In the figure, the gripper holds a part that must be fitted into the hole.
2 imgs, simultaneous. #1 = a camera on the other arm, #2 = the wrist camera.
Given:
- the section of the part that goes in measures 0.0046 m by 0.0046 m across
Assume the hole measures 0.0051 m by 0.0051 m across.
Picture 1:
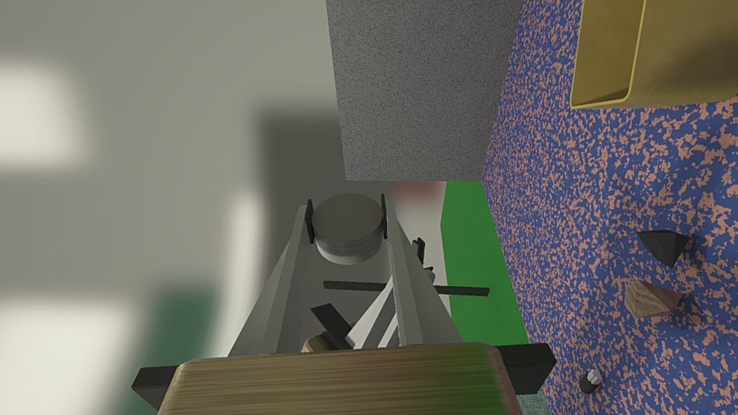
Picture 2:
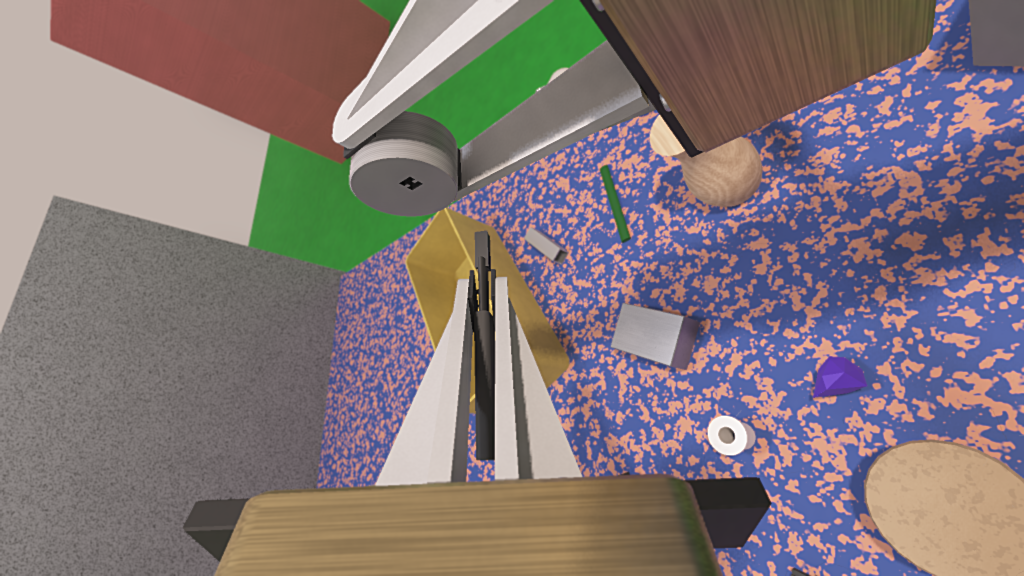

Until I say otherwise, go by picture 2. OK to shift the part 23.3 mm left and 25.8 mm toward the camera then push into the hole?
Not yet. Twist the part 28° counterclockwise, as seen from its rear end. Then make that move, and slide it straight in.
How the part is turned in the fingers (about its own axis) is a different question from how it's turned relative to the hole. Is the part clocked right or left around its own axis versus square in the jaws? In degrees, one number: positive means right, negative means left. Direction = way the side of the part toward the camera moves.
-9
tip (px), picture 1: (418, 241)
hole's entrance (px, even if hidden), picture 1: (348, 245)
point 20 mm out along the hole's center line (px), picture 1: (351, 271)
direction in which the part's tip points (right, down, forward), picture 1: [-0.04, -0.77, -0.64]
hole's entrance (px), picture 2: (411, 183)
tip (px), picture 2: (482, 234)
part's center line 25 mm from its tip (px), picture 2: (484, 298)
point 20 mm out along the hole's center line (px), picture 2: (408, 243)
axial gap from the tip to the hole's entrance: 2.9 mm
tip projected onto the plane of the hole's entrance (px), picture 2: (482, 226)
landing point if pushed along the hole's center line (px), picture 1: (419, 237)
